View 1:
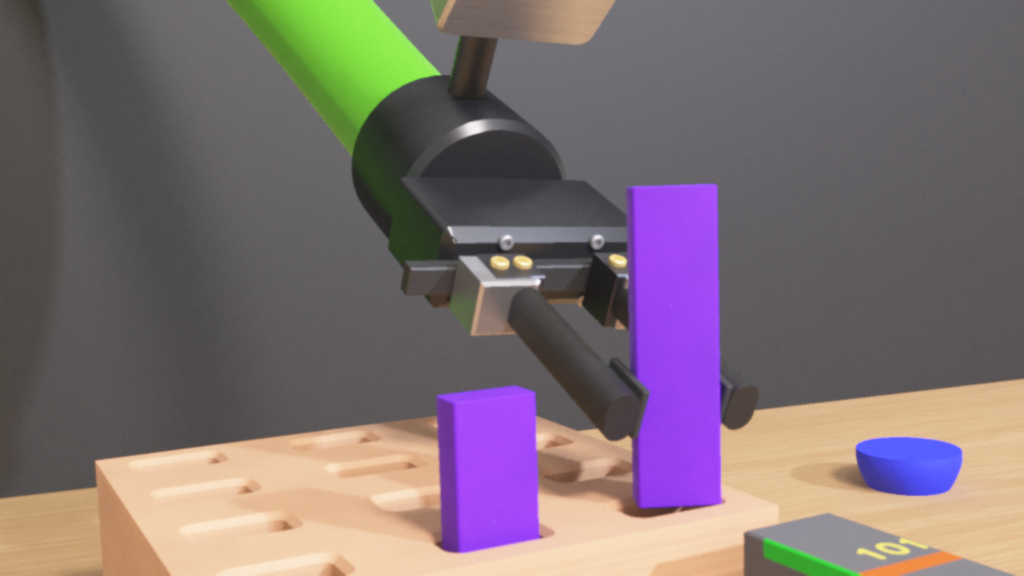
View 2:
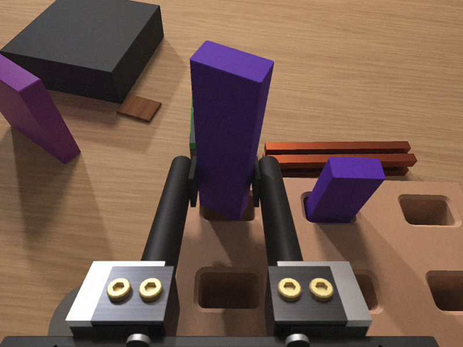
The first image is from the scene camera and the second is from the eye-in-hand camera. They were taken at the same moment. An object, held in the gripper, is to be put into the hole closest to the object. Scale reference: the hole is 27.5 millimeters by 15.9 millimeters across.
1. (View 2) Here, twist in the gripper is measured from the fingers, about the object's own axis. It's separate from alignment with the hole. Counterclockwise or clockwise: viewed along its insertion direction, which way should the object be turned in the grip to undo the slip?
It should be turned counterclockwise in the grip.

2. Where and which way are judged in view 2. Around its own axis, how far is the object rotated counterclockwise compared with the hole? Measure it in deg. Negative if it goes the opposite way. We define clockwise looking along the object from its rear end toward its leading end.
-24

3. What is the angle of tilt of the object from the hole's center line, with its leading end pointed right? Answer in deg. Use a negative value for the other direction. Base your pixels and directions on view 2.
0

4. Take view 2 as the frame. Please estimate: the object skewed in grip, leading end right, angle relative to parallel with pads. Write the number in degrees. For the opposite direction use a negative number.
-3
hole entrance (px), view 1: [665, 502]
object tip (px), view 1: [676, 500]
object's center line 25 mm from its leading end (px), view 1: [674, 413]
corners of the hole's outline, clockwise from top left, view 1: [608, 503], [690, 488], [723, 501], [639, 517]
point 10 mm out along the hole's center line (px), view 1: [665, 467]
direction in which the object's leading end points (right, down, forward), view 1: [0.03, 0.99, 0.10]
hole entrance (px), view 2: [229, 205]
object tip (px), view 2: [223, 204]
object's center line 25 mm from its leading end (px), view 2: [225, 177]
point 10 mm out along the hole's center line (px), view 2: [230, 195]
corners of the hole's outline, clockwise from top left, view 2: [204, 191], [254, 193], [255, 219], [202, 218]
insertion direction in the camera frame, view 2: [-0.05, 0.57, 0.82]
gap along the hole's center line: 0 mm
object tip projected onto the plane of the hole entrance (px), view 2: [223, 204]
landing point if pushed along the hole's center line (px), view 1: [676, 501]

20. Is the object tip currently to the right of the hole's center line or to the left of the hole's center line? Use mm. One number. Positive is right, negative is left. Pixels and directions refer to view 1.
3
